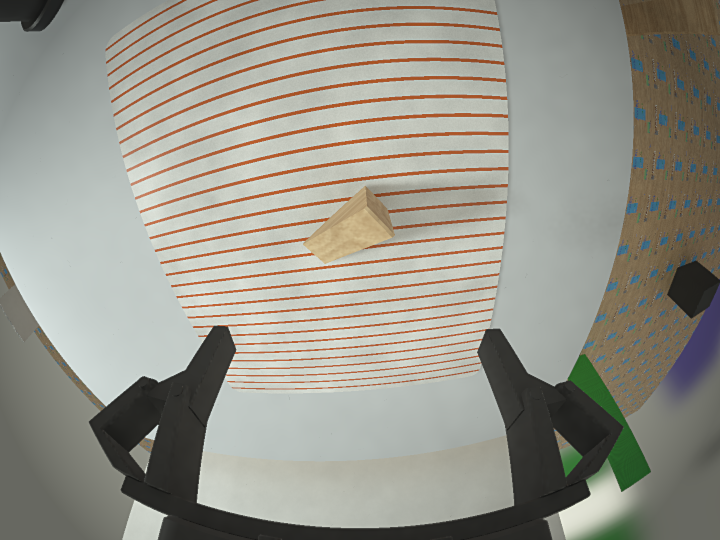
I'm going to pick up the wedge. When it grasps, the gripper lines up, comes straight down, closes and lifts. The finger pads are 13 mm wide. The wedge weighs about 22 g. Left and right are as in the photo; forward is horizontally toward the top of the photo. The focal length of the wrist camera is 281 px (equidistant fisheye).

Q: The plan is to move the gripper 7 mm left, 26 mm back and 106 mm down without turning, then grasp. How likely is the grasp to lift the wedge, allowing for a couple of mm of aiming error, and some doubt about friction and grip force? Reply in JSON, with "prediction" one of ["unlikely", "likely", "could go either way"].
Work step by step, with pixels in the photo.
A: Open fingertips: (282, 264) and (415, 265)
Their height above the table: 8 mm
Way in: clear.
The fingers overlap it by 4 mm from their tips.
They meet a corner or a slope.
That's too steep for friction to hold.
Answer: {"prediction": "unlikely"}

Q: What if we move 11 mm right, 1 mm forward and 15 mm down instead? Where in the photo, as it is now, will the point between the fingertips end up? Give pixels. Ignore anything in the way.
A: (383, 317)

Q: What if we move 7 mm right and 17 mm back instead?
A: (373, 373)

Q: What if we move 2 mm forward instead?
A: (356, 342)

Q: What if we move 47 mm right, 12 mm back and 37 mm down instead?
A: (448, 308)
